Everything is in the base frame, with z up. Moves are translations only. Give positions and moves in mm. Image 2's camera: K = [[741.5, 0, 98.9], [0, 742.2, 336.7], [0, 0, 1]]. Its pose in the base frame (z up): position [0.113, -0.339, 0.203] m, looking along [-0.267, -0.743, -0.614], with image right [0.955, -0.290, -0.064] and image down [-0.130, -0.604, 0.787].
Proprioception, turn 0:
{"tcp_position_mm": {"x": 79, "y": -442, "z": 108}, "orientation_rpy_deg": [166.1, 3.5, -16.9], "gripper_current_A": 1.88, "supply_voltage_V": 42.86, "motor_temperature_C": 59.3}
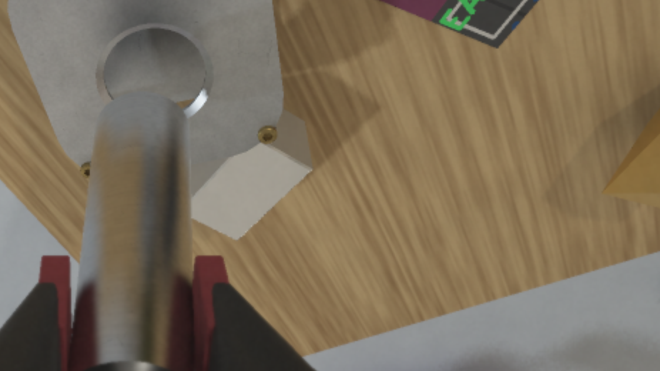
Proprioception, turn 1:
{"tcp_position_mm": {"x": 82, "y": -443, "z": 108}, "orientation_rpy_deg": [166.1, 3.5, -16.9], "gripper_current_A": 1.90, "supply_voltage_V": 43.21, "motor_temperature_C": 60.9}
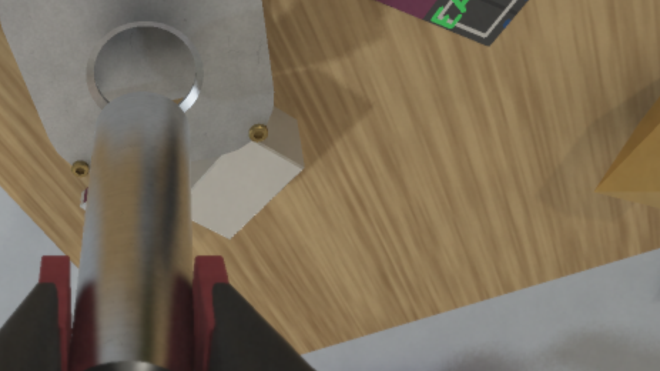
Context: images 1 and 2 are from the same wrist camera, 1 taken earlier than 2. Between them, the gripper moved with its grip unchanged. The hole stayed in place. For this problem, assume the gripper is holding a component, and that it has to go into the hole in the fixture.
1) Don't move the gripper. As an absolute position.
{"x": 82, "y": -443, "z": 108}
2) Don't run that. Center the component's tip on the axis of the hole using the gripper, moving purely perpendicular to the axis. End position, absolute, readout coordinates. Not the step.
{"x": 82, "y": -442, "z": 108}
